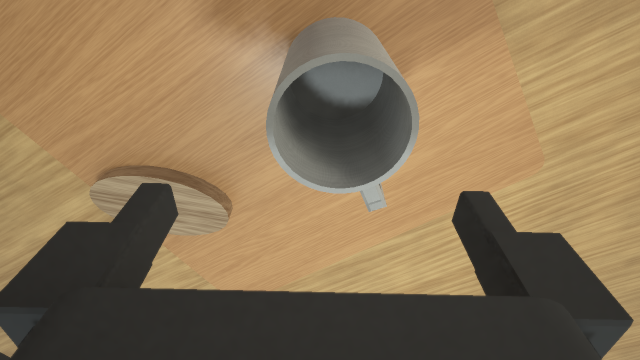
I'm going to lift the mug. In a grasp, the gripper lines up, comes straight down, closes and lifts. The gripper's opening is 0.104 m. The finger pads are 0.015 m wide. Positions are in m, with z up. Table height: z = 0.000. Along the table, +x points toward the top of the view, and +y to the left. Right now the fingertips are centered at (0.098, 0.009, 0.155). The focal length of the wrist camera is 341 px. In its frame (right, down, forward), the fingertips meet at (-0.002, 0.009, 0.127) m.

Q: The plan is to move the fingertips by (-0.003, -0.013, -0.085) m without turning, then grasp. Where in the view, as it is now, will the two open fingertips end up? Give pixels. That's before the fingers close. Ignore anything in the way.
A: (251, 116) and (429, 120)

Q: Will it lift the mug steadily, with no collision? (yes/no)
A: yes

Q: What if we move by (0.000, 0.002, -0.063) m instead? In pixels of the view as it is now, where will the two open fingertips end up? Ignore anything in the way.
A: (213, 127) and (412, 132)

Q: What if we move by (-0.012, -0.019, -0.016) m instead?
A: (240, 199) and (482, 205)

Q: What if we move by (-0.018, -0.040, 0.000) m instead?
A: (284, 236) and (544, 242)
